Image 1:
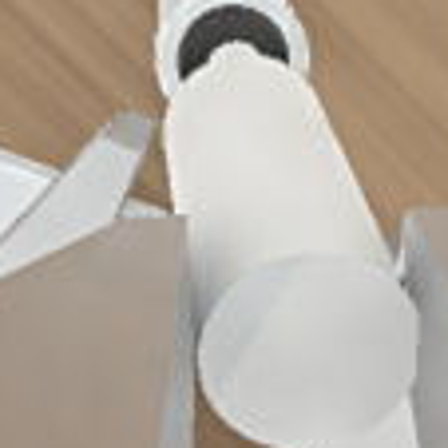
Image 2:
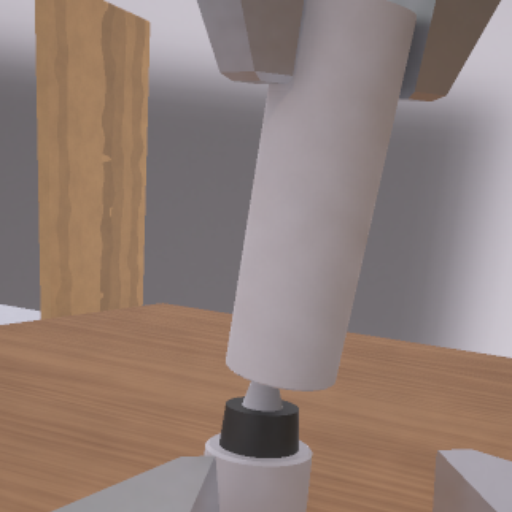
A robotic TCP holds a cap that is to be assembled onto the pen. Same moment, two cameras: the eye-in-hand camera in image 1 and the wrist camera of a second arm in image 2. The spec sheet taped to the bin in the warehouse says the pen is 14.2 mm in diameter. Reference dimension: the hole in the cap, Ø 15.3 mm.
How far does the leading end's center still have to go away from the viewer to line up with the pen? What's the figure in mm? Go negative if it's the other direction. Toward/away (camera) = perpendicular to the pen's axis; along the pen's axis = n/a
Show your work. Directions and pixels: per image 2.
Leading end at (280, 371), pen at (264, 378)
Gap along the axis ≈ 2.4 mm
Pushed straight on, it lands at (279, 386)
Its miss has a component of 6.4 px toward the viewer
Scale that way ≈ 1.32 px/mm
Offset = 6.4 / 1.32 = 4.8 mm
Final answer: +4.8
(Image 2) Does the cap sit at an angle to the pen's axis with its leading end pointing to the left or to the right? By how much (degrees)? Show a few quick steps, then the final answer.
Leading end at (280, 371)
50 mm back along its center line: (346, 24)
If it were straight, that would be at (312, 25)
The difference has a component of 33.0 px to the right
At about 7.2 px/mm, that's 33.0 / 7.2 = 4.6 mm
Its rear end leans asin(4.6 / 50) = 5° that way, so its leading end points to the left
Final answer: 5° left
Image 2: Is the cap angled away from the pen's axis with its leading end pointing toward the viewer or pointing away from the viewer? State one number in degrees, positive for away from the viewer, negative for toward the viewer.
+5
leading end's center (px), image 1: (243, 130)
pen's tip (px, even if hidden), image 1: (237, 79)
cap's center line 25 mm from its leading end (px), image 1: (270, 217)
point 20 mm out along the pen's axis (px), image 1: (247, 118)
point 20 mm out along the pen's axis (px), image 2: (275, 257)
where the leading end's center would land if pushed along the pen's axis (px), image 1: (242, 125)
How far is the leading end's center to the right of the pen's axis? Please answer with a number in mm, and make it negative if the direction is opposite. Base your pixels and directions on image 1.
+0.5
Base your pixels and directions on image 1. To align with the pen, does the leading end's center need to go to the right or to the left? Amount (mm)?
0.5 mm left
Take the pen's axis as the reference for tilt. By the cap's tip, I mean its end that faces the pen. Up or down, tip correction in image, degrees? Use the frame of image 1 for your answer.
Down 7°
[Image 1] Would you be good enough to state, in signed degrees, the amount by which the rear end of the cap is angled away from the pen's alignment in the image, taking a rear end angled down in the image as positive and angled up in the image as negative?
+7°
